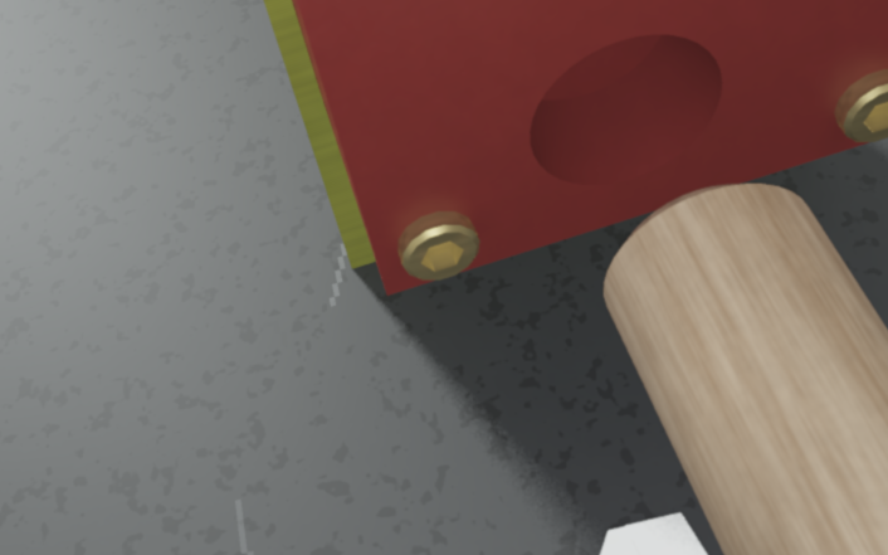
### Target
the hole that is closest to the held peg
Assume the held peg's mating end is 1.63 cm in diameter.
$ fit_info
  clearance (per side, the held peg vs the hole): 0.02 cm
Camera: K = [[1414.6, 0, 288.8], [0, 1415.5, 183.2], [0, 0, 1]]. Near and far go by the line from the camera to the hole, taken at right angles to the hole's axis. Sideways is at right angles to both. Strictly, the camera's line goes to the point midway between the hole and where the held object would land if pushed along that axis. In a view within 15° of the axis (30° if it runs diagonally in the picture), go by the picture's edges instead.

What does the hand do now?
It's lined up and straight, so guide it straight in.
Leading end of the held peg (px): [698, 245]
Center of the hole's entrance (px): [626, 113]
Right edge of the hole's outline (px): [718, 64]
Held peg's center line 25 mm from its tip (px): [858, 532]
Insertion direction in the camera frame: [-0.20, -0.69, 0.69]
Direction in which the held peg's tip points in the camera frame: [-0.20, -0.69, 0.69]
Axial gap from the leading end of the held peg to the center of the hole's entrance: 15.1 mm
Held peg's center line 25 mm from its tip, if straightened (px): [857, 532]
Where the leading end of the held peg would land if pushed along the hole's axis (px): [626, 112]
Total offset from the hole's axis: 0.1 mm
